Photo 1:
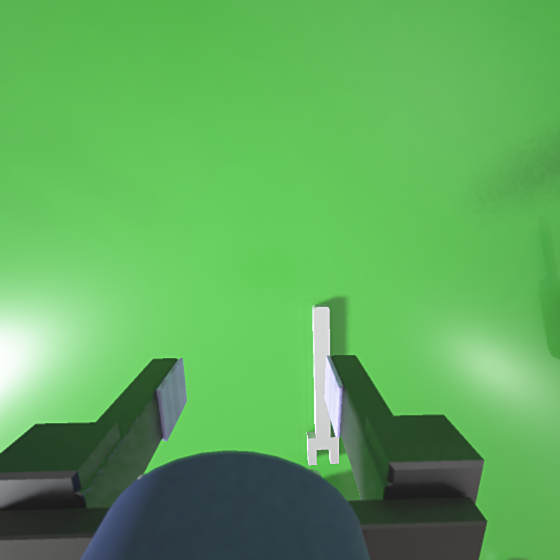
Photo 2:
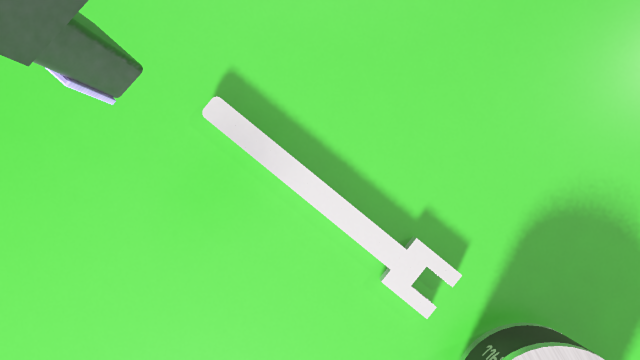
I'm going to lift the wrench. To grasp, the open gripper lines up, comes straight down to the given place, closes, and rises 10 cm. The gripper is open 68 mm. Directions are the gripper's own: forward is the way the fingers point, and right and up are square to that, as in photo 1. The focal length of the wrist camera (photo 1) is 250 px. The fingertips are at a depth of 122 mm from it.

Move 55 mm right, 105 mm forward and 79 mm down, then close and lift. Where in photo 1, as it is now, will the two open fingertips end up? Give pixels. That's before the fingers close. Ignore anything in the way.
(287, 385) and (357, 384)

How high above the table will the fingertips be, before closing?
5 mm

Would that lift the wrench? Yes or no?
Yes

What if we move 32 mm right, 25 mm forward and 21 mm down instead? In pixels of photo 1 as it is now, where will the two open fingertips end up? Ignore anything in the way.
(255, 385) and (368, 383)

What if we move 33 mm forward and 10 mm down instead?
(204, 362) and (313, 360)

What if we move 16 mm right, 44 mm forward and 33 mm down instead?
(236, 383) and (334, 381)

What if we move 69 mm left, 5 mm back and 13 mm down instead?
(36, 413) and (181, 410)

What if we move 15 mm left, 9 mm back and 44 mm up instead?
(131, 297) and (297, 295)

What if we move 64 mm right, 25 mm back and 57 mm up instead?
(333, 272) and (527, 270)

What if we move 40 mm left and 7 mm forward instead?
(110, 372) and (244, 370)

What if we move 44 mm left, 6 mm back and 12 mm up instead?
(80, 365) and (232, 362)
